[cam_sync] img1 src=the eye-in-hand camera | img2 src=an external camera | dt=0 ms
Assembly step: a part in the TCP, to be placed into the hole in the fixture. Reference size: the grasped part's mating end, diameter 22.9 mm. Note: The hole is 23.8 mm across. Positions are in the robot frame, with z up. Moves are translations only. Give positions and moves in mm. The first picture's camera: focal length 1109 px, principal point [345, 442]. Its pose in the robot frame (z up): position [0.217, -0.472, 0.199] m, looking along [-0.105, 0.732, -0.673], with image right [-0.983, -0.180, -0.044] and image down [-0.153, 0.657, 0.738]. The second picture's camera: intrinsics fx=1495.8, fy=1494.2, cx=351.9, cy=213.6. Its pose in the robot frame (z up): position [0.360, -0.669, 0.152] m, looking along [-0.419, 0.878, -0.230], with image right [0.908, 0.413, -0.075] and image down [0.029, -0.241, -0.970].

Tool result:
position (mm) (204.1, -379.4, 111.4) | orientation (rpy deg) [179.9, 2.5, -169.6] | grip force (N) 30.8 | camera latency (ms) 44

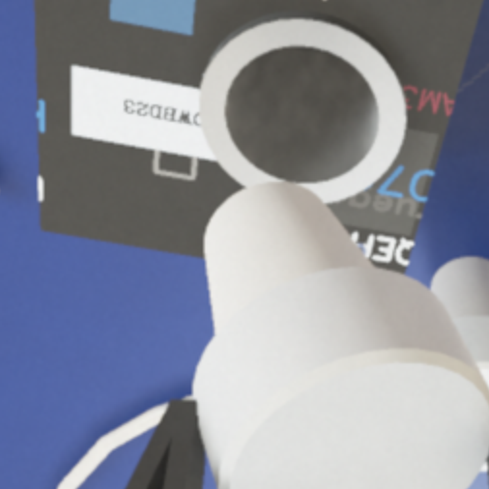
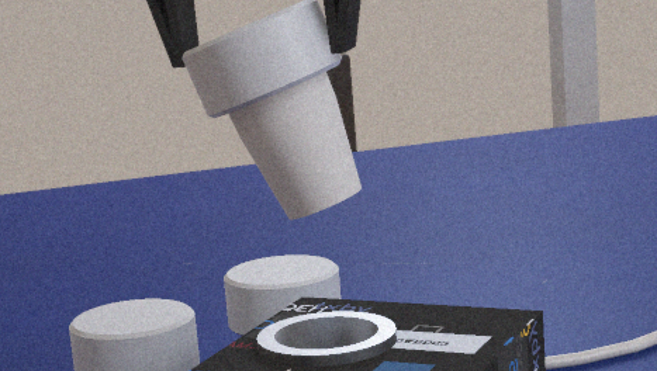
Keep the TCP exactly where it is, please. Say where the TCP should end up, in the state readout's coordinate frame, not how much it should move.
(204.1, -379.4, 111.4)
